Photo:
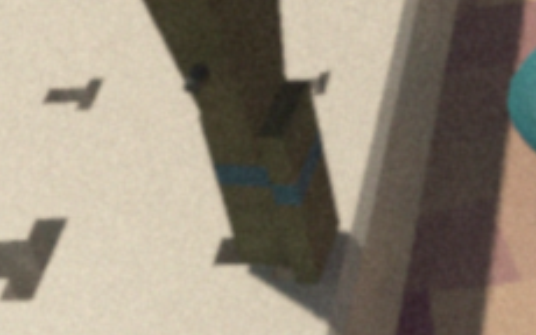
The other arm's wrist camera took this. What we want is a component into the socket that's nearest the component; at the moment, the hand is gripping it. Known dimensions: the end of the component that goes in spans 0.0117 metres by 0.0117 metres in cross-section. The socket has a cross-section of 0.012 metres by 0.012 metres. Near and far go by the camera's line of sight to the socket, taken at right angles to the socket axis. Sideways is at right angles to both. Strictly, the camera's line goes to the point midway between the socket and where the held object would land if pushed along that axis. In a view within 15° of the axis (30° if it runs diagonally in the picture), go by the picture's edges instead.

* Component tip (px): (288, 253)
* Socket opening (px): (260, 250)
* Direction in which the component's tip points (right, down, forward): [0.04, 0.69, 0.73]
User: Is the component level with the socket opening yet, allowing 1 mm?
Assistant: Yes
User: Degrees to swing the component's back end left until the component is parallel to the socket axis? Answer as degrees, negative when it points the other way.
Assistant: 3
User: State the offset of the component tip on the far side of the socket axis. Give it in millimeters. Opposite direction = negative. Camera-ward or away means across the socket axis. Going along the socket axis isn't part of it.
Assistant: -3
